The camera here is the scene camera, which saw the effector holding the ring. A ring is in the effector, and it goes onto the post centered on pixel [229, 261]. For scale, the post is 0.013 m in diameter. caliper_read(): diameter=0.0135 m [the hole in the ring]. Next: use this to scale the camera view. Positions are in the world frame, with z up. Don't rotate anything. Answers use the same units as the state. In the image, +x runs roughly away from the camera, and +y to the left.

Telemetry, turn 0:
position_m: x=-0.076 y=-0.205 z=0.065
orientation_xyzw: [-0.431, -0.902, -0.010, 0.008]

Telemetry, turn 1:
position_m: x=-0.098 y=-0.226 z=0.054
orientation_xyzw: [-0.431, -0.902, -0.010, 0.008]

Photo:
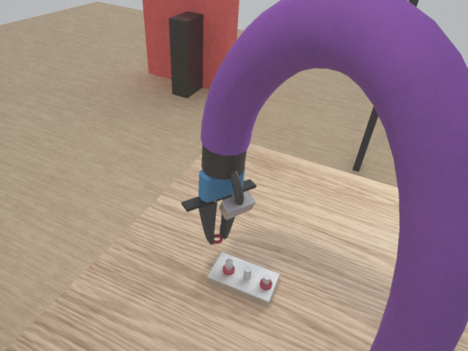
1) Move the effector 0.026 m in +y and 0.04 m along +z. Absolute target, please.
x=-0.098 y=-0.200 z=0.094
